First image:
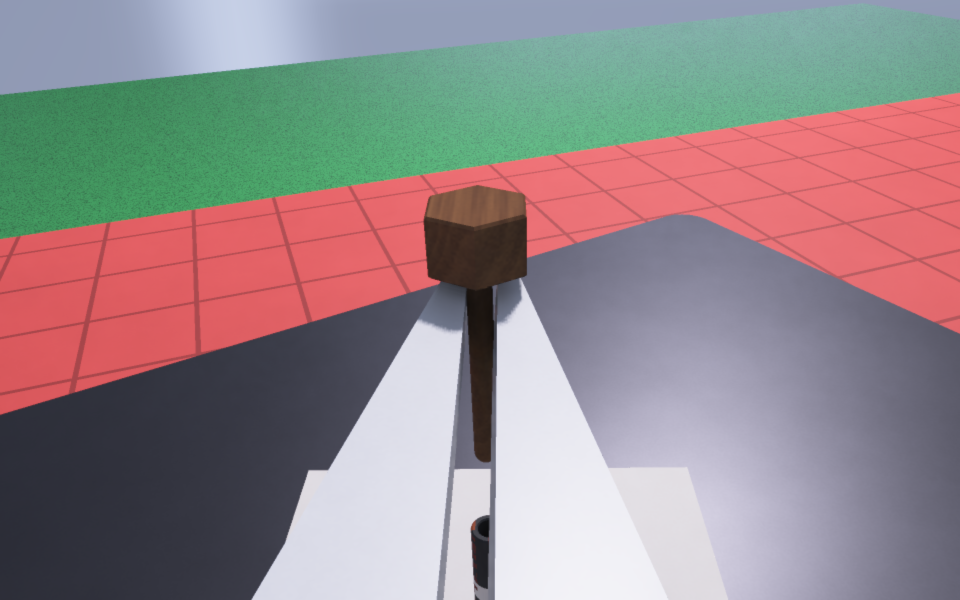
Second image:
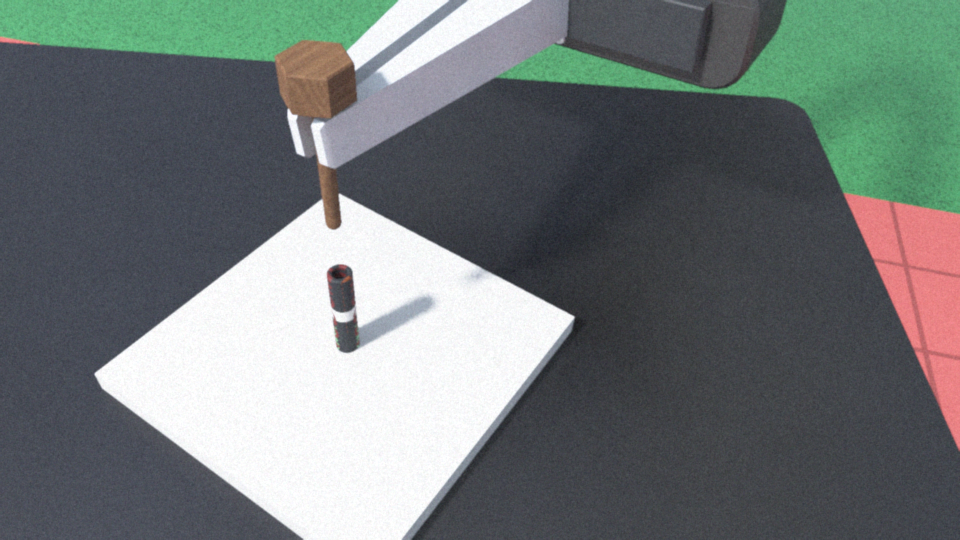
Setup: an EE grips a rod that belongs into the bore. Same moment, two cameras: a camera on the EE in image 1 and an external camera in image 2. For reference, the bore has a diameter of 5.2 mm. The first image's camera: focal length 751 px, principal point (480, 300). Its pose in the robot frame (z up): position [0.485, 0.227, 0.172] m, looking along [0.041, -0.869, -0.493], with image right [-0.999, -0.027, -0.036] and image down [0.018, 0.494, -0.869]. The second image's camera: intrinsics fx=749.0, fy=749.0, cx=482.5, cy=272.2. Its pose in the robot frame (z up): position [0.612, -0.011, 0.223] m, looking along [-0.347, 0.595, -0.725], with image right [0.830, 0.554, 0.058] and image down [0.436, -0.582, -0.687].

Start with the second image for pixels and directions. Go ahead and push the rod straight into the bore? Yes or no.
Yes. It's lined up and straight, so slide it straight in.
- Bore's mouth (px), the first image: (489, 527)
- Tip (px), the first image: (486, 459)
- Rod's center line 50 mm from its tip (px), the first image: (477, 243)
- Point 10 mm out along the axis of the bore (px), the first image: (488, 494)
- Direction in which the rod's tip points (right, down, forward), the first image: [0.04, 0.87, 0.49]
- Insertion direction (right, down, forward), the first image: [0.04, 0.87, 0.49]
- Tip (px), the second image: (334, 227)
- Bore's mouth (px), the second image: (339, 272)
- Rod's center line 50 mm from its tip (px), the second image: (317, 83)
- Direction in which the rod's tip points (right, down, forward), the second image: [-0.06, 0.69, 0.72]
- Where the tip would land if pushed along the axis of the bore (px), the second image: (339, 272)
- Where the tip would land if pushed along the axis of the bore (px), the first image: (489, 527)
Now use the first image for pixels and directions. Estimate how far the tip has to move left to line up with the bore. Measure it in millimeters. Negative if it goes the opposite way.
0
